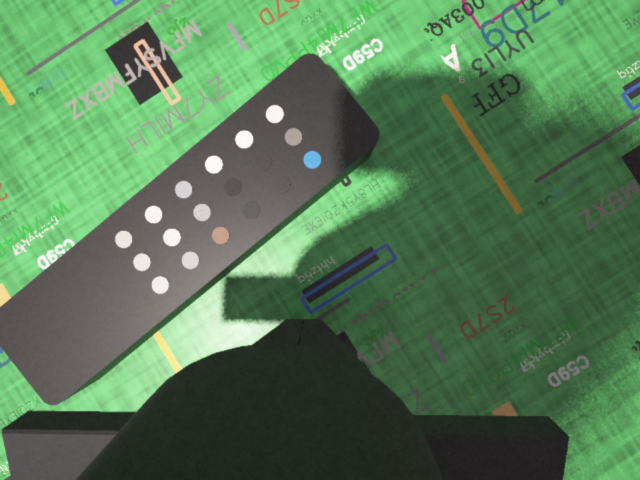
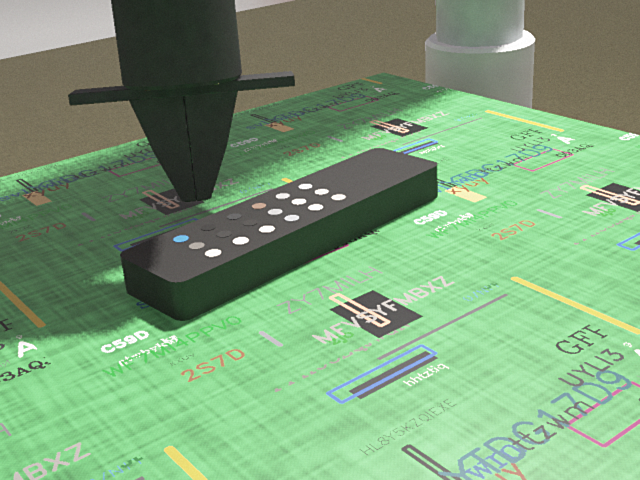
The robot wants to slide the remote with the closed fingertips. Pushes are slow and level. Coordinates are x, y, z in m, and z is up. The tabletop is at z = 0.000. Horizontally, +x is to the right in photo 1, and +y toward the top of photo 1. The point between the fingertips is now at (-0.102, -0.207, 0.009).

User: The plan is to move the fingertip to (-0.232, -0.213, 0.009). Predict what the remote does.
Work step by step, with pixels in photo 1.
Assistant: The push goes from (304, 330) to (17, 342).
In photo 1, it goes mostly left.
The center of mass is at (191, 231).
The push's line passes below the center of mass.
Pushing left, below the center of mass, turns it clockwise.
Answer: It slides, and turns clockwise by about 15° (seen from above).
